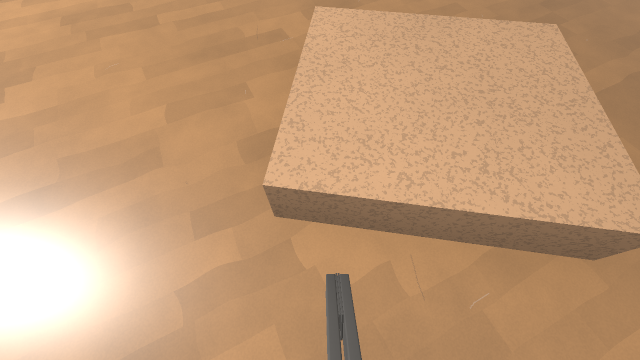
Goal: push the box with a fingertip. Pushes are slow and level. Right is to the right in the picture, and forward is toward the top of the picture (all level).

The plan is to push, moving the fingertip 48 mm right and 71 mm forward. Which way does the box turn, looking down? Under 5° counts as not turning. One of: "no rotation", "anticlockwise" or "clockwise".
no rotation

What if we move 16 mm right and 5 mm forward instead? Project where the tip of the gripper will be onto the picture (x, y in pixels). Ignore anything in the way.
(376, 271)
